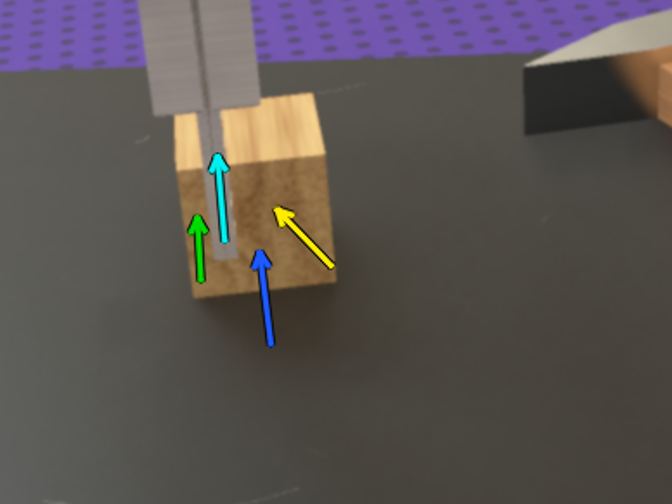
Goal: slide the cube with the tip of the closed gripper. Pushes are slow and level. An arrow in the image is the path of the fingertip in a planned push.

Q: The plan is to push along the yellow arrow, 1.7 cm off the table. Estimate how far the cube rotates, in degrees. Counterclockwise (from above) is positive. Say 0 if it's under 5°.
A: 18
